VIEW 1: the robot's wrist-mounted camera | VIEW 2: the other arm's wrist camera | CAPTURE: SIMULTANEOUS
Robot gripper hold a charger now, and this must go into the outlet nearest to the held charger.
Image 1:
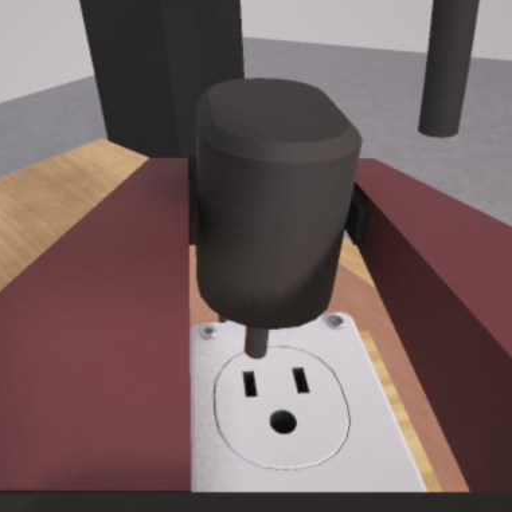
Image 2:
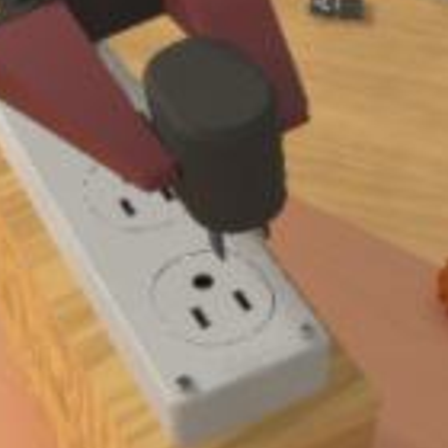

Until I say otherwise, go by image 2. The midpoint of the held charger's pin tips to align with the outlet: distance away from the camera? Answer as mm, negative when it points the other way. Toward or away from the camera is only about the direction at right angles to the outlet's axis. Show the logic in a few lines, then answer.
Image 2: tip at (231, 230), outlet at (212, 296)
Image 1: tip at (251, 331), outlet at (278, 399)
Let g be the gap along the axis, d the offset away from image 2's camera, and s the offset to the right in image 2
s ≈ 4.9 mm
In image 2 it looks 16.8 mm out along the axis: 0.65 g + 0.76 d - 0.01 s = 16.8
In image 1 it looks 13.5 mm out along the axis: 0.6 g - 0.76 d + 0.26 s = 13.5
Solving: g = 23.3 mm, d = 2.3 mm
Final answer: -2.3
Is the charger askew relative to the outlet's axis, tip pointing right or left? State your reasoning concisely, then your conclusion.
Tip at (231, 230)
50 mm back along its center line: (208, 84)
If it were straight, that would be at (230, 76)
The difference has a component of 21.7 px left
At about 4.48 px/mm, that's 21.7 / 4.48 = 4.8 mm
Its tail end leans asin(4.8 / 50) = 6° that way, so its tip points right
Final answer: right
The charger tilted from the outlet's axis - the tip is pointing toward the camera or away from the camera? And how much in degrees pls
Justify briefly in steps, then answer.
Tip at (231, 230)
50 mm back along its center line: (208, 84)
If it were straight, that would be at (230, 76)
The difference has a component of 7.1 px toward the camera
At about 2.76 px/mm, that's 7.1 / 2.76 = 2.6 mm
Its tail end leans asin(2.6 / 50) = 3° that way, so its tip points away from the camera
Final answer: away, 3 degrees
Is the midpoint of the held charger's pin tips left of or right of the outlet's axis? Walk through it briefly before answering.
Tip at (231, 230), outlet at (212, 296)
Gap along the axis ≈ 23.2 mm
Pushed straight in, it lands at (231, 289)
Its miss has a component of 18.2 px right
Scale that way ≈ 3.69 px/mm
Offset = 18.2 / 3.69 = 4.9 mm
Final answer: right
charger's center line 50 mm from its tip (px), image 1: (271, 111)
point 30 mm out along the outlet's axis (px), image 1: (276, 306)
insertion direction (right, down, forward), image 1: [0.11, 0.87, 0.48]
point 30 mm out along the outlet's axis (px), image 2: (211, 218)
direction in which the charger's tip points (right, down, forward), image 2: [0.14, 0.59, 0.79]
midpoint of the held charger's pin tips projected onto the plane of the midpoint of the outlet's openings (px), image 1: (255, 400)
